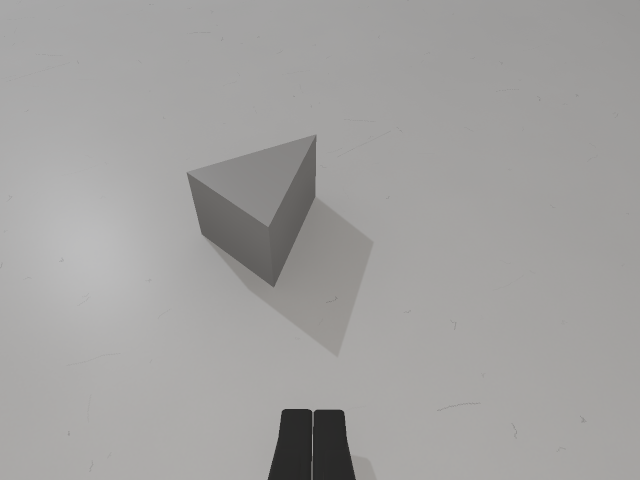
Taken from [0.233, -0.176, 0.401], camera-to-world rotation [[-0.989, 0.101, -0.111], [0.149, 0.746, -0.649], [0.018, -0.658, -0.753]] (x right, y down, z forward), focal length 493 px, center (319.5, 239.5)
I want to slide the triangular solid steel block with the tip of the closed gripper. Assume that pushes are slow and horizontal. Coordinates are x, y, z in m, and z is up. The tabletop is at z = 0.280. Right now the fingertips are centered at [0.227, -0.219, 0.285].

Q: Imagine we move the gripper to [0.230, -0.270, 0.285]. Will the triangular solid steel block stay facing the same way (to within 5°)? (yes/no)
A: yes

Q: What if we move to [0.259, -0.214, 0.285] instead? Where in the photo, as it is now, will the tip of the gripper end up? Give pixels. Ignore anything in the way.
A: [168, 467]

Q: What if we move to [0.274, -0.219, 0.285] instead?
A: [100, 457]

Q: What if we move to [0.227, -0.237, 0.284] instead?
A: [302, 358]

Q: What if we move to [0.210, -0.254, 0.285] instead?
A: [353, 295]
